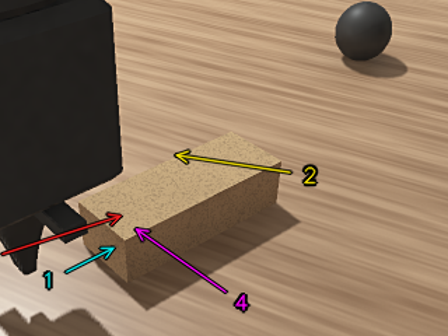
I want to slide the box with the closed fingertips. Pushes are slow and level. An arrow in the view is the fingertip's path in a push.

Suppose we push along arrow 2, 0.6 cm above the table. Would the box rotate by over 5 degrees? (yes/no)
yes
